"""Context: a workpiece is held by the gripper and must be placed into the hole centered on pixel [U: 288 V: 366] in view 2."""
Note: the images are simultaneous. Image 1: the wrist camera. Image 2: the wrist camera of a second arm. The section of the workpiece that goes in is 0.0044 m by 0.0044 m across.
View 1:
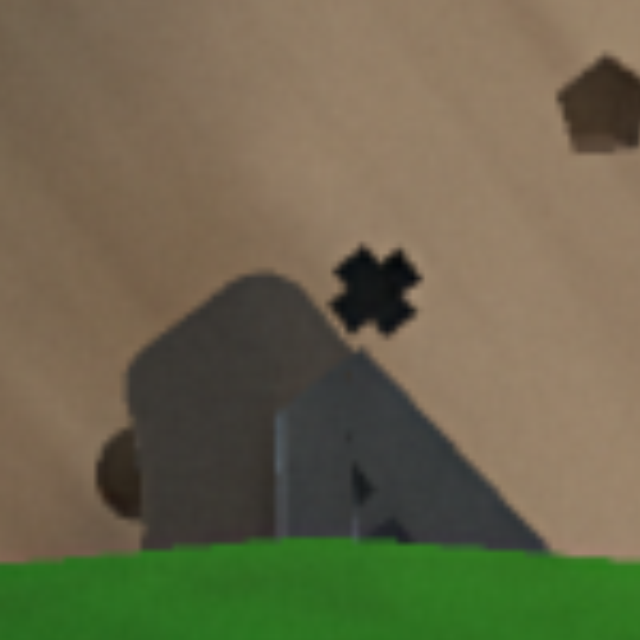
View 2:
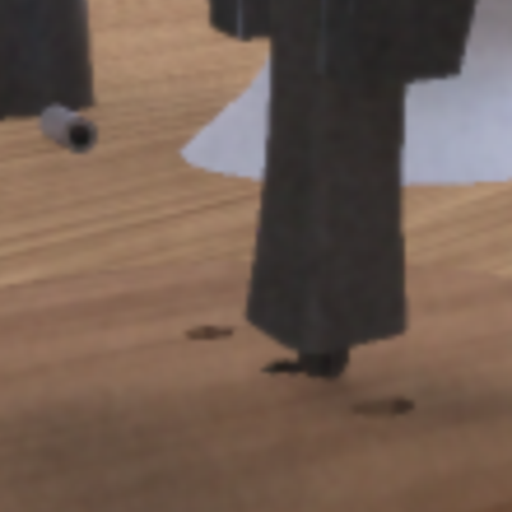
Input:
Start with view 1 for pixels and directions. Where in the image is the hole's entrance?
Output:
(375, 291)
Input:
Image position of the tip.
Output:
(259, 374)
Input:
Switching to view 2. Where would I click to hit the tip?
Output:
(323, 372)
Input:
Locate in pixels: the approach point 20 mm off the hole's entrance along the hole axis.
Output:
(278, 156)
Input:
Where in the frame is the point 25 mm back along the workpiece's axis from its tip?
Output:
(336, 104)
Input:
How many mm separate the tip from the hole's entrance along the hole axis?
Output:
1 mm
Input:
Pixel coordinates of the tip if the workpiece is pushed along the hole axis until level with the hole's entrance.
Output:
(324, 386)
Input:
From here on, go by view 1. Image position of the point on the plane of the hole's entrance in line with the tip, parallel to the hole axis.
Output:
(255, 369)
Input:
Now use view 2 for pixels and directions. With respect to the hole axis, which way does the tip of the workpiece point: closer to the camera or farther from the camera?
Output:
farther
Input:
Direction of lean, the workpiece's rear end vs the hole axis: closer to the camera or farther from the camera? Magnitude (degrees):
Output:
closer, 9°
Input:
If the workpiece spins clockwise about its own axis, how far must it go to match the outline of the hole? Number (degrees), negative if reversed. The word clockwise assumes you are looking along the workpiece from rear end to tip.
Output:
1
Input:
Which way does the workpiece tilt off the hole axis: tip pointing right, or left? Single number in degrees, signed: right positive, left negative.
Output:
-5
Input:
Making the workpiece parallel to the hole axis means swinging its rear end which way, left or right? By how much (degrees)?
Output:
left, 5°
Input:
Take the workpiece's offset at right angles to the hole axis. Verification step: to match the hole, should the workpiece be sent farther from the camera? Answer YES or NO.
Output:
YES
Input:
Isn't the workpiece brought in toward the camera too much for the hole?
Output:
Yes
